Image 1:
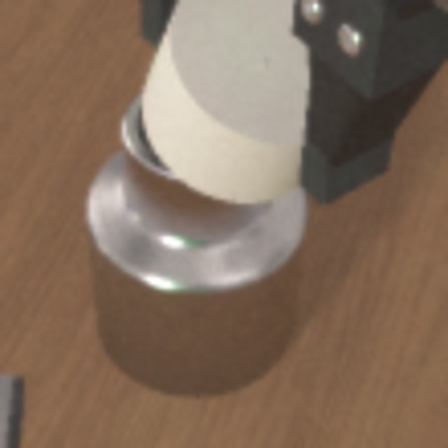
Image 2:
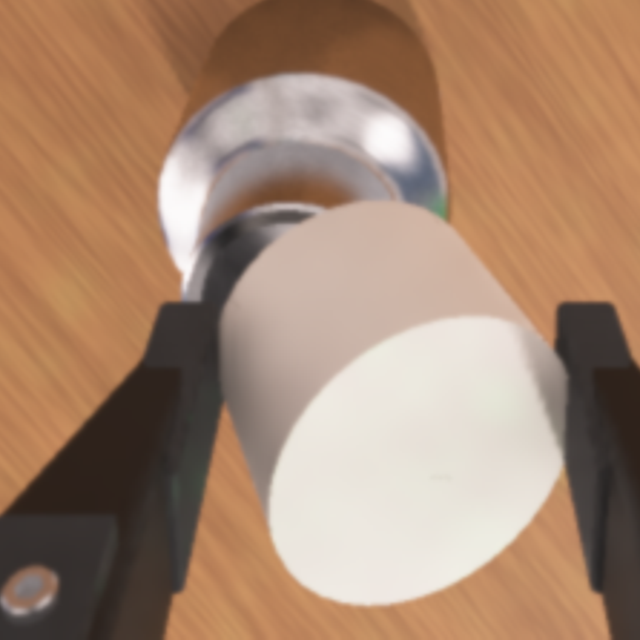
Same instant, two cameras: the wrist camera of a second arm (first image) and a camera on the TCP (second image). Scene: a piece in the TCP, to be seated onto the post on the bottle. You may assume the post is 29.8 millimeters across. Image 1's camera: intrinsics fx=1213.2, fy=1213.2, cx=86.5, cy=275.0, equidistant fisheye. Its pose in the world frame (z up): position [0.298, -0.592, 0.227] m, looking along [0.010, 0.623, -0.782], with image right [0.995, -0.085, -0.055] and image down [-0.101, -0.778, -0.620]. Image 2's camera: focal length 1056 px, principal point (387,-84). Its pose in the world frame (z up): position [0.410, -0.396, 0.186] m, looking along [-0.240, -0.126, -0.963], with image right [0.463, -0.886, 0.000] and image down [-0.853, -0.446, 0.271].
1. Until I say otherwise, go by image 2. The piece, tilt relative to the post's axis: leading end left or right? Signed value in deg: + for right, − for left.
-22
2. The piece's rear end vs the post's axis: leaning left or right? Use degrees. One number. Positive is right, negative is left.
+22
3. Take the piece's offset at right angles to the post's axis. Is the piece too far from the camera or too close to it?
Too close to the camera, by 3 mm.
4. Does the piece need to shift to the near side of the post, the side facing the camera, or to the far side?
far
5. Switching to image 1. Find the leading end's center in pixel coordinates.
(235,115)
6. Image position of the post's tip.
(199,123)
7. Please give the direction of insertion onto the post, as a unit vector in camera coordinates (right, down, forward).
[0.05, 0.62, 0.78]
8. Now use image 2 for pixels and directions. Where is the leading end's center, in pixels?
(351,325)
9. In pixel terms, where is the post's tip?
(290,303)
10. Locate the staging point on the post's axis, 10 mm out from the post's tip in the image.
(283,352)
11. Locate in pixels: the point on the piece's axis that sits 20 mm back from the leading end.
(412,433)
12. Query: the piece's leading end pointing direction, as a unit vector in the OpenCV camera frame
[-0.37, -0.26, 0.89]
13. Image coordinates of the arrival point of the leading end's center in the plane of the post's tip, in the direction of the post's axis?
(353,289)
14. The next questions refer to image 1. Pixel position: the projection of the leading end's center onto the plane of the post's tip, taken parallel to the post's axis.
(234,144)
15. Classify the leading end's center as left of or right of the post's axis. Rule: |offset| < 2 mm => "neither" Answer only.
right
